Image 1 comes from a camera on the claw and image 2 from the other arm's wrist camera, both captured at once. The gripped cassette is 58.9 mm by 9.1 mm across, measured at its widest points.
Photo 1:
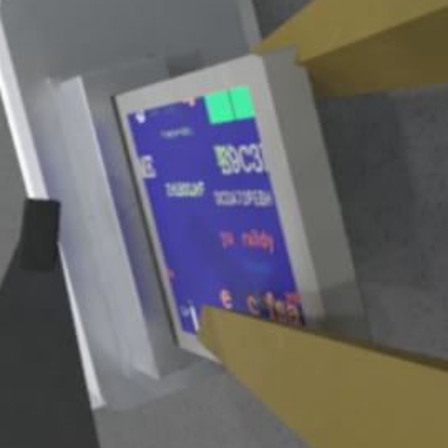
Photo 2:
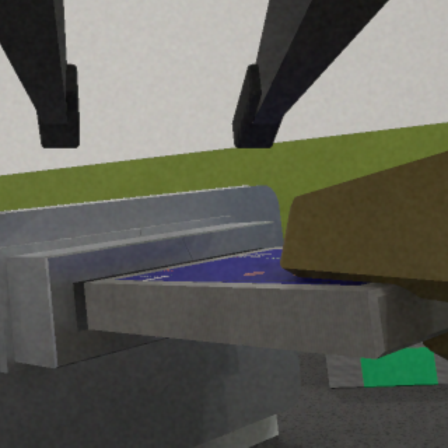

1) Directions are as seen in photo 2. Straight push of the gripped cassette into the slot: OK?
Yes. It's lined up and straight, so slide it straight in.

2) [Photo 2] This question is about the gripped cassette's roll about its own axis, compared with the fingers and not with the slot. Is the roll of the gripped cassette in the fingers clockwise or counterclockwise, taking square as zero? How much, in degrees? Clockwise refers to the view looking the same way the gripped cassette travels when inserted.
counterclockwise, 27 degrees
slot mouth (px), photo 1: [161, 216]
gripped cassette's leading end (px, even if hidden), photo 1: [164, 217]
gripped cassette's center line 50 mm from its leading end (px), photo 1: [273, 223]
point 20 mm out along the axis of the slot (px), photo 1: [197, 218]
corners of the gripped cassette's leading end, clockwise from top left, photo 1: [118, 99], [147, 92], [208, 331], [180, 341]
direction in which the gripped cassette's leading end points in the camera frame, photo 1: [-0.34, 0.01, 0.94]
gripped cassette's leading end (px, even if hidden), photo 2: [187, 283]
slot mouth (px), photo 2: [180, 285]
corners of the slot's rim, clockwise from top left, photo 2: [73, 282], [262, 247], [267, 286], [77, 331]
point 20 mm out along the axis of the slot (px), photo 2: [247, 287]
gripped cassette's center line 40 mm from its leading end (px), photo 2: [340, 287]
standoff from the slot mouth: 2.4 mm
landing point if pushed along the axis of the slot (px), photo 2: [179, 283]
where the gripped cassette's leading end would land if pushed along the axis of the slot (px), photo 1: [160, 217]
